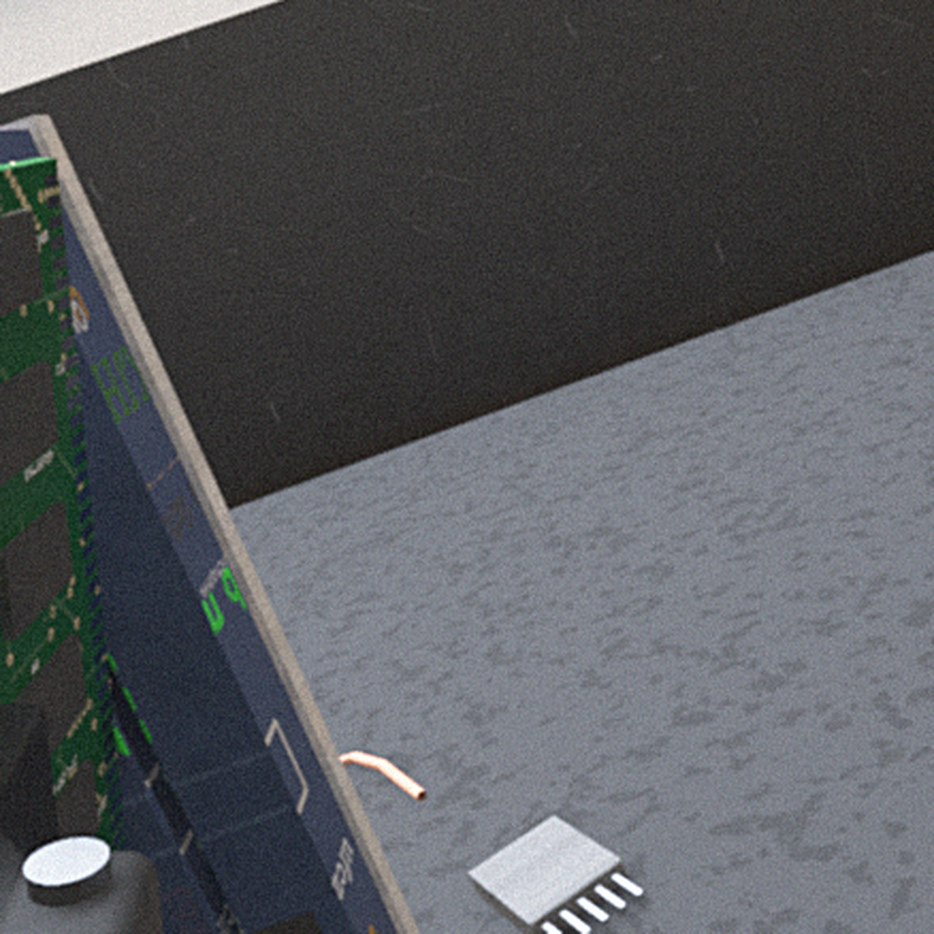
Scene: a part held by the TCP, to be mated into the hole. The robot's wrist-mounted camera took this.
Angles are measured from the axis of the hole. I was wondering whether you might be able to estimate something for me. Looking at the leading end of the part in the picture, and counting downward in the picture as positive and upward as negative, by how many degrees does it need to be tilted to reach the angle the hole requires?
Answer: +2°
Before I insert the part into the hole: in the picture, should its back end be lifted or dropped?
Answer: Lifted
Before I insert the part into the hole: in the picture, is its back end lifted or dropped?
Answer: Dropped
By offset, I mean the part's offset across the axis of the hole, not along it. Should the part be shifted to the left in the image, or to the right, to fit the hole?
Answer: It should be shifted to the left.
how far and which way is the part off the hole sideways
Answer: 1.3 mm right
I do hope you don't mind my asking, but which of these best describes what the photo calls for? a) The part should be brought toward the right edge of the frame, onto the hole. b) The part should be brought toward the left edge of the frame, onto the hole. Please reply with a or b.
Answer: b
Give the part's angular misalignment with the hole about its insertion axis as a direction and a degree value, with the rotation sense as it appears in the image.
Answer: clockwise 20 deg
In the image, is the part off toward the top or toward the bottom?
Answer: Top
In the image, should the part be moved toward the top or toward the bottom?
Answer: Bottom
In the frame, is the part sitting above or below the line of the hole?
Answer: Above
